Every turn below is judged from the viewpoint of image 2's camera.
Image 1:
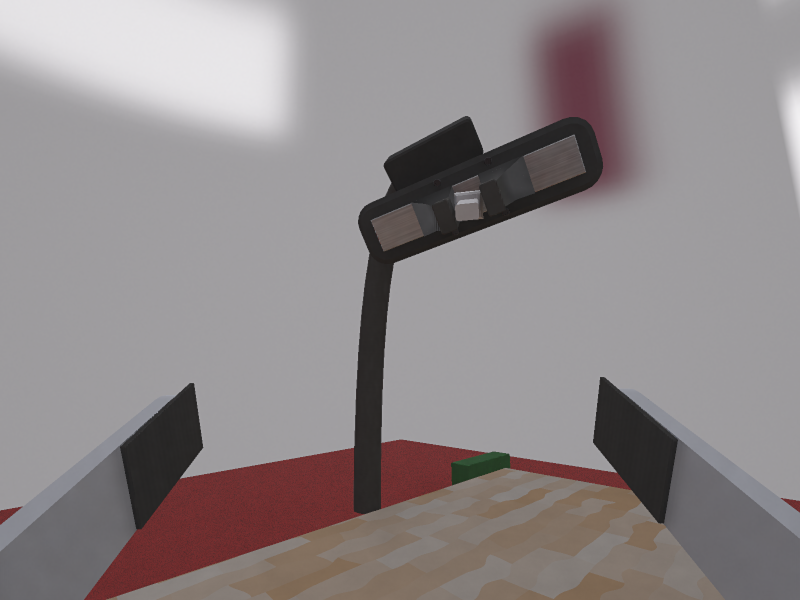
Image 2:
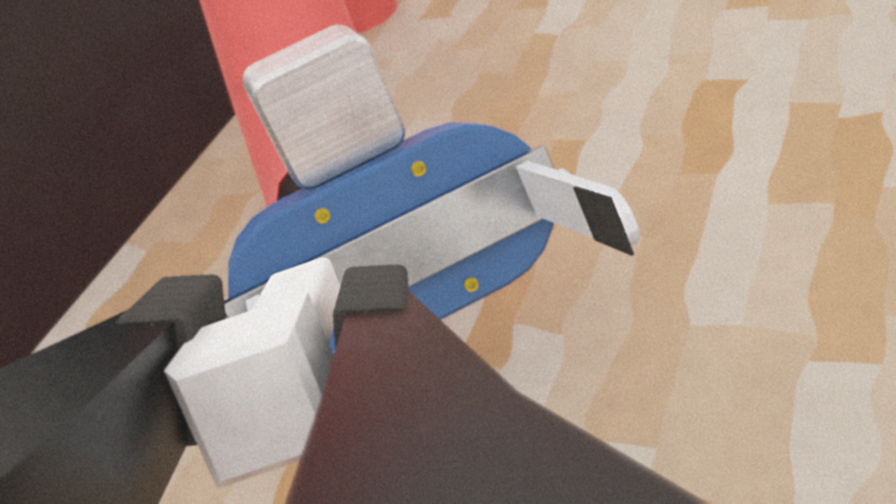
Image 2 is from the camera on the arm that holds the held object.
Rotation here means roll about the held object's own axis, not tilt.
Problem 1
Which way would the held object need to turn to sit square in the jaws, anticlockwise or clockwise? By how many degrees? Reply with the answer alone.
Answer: clockwise, 16°
